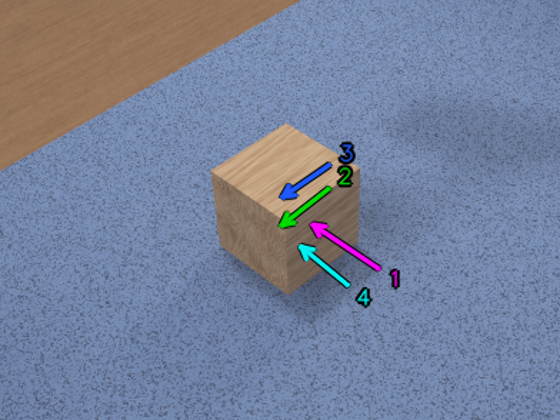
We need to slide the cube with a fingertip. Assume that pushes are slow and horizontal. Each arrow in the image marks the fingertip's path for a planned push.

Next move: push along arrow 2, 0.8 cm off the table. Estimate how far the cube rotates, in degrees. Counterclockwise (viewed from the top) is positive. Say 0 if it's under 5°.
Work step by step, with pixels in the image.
The push goes from [328, 188] to [281, 225].
In the image, it goes mostly left.
The center of mass is at [287, 208]. Projected to the push's height, it's at [288, 234].
The push's line passes above the center of mass.
Pushing left, above the center of mass, turns it counterclockwise.
Answer: 18
